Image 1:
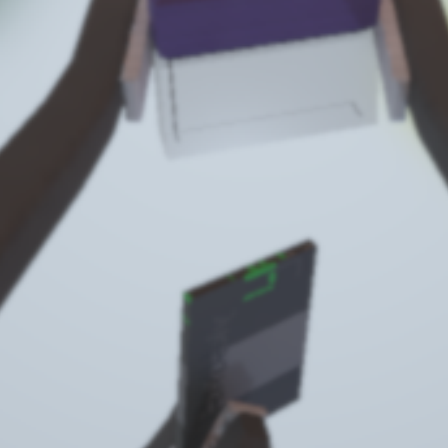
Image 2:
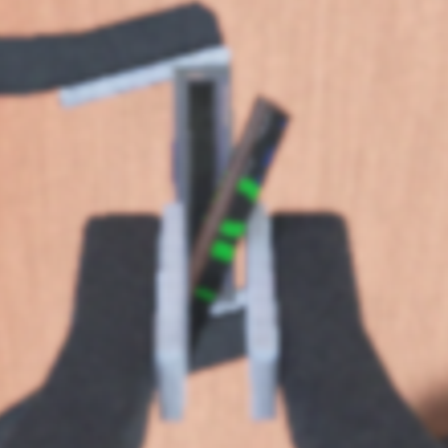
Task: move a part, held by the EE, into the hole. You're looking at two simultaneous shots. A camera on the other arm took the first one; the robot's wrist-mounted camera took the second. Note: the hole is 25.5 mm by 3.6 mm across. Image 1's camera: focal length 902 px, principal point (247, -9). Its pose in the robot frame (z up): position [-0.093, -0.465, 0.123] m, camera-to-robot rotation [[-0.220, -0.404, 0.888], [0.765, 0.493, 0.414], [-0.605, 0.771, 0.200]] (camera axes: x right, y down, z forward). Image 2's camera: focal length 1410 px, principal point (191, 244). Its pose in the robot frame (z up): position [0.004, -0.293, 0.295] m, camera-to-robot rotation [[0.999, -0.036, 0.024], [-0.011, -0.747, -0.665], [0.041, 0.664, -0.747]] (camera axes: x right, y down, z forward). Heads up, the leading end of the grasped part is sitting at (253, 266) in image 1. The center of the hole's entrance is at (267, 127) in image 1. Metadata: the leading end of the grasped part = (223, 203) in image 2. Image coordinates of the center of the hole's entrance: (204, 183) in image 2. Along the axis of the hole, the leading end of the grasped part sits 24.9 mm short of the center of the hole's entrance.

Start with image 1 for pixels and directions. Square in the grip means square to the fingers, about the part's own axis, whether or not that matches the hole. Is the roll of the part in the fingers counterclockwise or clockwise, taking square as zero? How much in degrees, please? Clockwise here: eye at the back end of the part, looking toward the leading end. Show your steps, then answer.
Across its leading end, its midline runs from (186, 294) to (313, 240)
Square in the fingers, that would run from (174, 274) to (329, 258)
So it's rolled about 23° clockwise
=> Clockwise, 23°
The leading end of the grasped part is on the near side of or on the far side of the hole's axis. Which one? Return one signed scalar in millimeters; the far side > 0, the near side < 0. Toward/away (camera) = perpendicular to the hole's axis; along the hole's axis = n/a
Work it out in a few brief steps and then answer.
Leading end at (253, 266), hole at (267, 127)
Gap along the axis ≈ 24.9 mm
Pushed straight in, it lands at (247, 126)
Its miss has a component of 2.0 px to the far side
Scale that way ≈ 4.02 px/mm
Offset = 2.0 / 4.02 = 0.5 mm
=> +0.5
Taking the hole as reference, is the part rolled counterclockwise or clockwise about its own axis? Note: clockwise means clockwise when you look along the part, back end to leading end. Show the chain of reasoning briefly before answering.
Across its leading end, its midline runs from (186, 294) to (313, 240)
Matched to the hole, that would run from (174, 274) to (329, 258)
So it's rolled about 23° clockwise
=> Clockwise
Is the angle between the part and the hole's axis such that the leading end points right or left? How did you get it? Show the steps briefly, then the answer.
Leading end at (253, 266)
20 mm back along its center line: (244, 370)
If it were straight, that would be at (257, 363)
The difference has a component of 13.4 px left
At about 6.29 px/mm, that's 13.4 / 6.29 = 2.1 mm
Its back end leans asin(2.1 / 20) = 6° that way, so its leading end points right
=> Right
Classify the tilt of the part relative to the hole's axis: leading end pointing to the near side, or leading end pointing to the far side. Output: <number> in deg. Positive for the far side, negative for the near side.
+4
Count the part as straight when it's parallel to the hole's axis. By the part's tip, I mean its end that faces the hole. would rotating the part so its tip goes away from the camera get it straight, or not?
no
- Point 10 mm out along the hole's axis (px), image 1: (269, 186)
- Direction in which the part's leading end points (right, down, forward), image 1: [0.07, -0.93, -0.36]
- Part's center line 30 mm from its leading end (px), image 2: (225, 242)
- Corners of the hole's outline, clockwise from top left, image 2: (187, 79), (217, 79), (220, 287), (190, 288)
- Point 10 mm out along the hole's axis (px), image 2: (207, 181)
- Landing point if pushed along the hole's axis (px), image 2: (213, 204)
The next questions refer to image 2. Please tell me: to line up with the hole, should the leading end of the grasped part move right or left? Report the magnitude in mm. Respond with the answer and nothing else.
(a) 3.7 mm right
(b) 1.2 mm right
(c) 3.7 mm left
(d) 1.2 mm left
d
